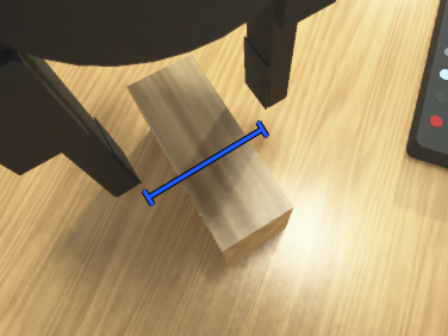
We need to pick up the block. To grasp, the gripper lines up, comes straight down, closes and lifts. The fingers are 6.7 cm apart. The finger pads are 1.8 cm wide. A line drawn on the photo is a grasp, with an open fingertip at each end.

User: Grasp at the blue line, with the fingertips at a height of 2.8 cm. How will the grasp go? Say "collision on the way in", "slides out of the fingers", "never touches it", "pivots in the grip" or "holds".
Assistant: holds
